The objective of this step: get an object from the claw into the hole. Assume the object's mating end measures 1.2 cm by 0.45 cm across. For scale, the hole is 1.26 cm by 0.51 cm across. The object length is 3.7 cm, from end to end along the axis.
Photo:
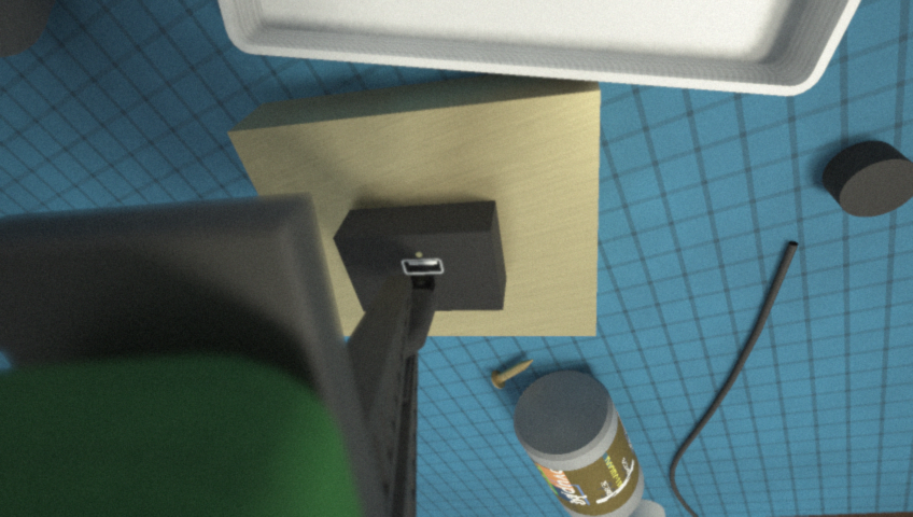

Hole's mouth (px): (422, 266)
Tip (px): (417, 280)
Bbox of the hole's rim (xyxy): [403, 260, 442, 272]
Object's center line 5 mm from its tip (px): (413, 288)

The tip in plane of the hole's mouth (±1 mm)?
No
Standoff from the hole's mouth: 6.2 mm
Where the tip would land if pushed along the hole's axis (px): (421, 267)
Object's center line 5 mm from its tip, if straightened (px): (413, 290)

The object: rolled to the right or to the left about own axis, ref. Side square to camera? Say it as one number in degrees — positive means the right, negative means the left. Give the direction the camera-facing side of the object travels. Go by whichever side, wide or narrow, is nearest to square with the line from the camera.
-26

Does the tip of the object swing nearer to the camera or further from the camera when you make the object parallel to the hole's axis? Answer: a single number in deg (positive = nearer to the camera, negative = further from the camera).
12

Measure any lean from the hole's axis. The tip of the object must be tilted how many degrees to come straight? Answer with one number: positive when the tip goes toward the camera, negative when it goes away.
+12°

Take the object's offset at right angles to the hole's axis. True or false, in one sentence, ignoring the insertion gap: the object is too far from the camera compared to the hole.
True, it is too far from the camera.

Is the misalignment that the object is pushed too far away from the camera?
Yes

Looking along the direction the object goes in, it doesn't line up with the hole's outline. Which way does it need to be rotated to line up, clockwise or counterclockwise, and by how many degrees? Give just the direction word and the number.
counterclockwise 4

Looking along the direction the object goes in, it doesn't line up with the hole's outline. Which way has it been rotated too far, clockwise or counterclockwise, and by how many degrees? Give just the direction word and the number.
clockwise 4
